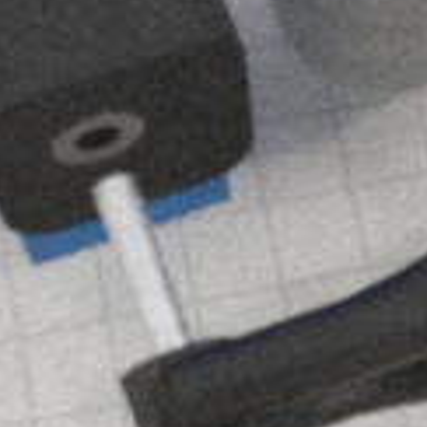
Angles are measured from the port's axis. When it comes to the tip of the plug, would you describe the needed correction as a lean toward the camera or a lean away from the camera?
Away
